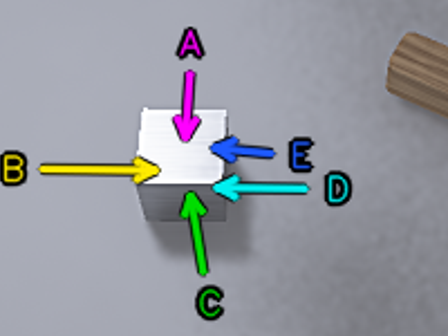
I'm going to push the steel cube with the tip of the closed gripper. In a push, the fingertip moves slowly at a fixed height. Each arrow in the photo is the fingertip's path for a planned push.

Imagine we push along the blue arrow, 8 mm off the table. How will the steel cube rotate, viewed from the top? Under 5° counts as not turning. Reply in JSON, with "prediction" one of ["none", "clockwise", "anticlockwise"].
{"prediction": "anticlockwise"}
